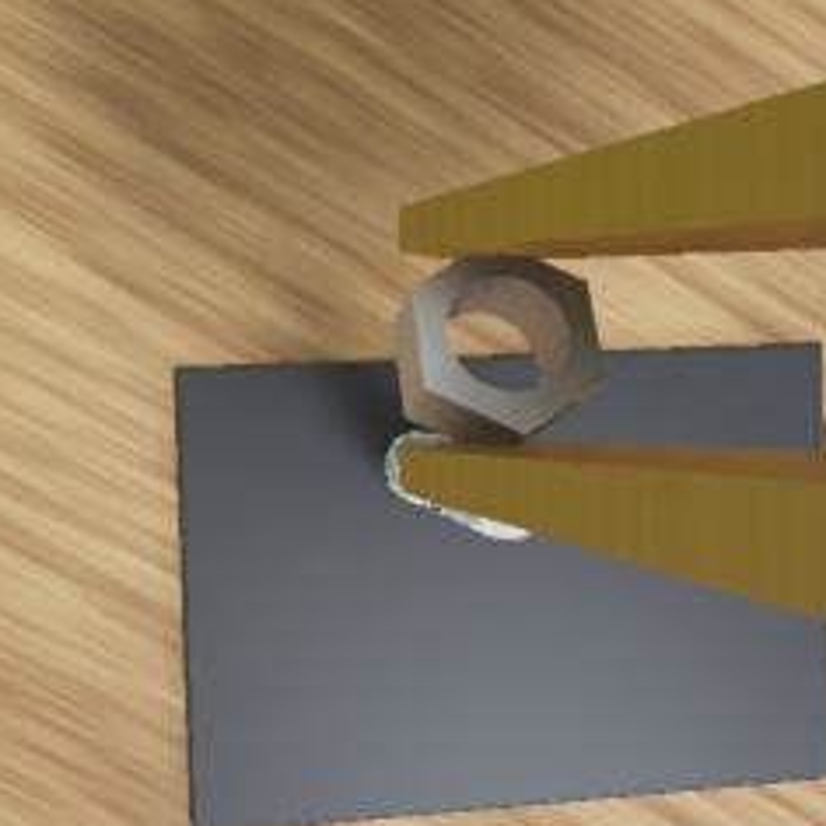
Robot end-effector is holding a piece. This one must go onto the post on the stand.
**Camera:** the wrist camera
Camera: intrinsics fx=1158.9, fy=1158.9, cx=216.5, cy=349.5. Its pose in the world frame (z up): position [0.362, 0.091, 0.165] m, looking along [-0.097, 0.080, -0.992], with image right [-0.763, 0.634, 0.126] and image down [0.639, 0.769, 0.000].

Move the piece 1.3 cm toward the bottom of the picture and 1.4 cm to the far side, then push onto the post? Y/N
No. Tilt the piece's back end 20° toward the bottom of the picture and 8° to the far side, pivoting on its leading end. Then make that move, and guide it straight on.
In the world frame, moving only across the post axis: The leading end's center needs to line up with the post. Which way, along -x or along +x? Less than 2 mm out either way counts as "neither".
neither
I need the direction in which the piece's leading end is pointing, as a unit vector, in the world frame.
[0.18, 0.31, -0.93]
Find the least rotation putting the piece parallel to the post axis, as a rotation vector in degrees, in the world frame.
[-18, 11, 0]
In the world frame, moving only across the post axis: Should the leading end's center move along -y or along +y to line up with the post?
+y
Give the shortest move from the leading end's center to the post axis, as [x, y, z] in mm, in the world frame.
[0.9, 18.9, 0.0]
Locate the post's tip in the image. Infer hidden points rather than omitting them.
[512, 497]
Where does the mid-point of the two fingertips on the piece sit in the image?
[432, 350]
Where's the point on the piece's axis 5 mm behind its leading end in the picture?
[496, 347]
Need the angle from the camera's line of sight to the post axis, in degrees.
23
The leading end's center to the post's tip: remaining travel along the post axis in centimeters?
2.1 cm
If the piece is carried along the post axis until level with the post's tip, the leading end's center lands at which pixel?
[415, 363]
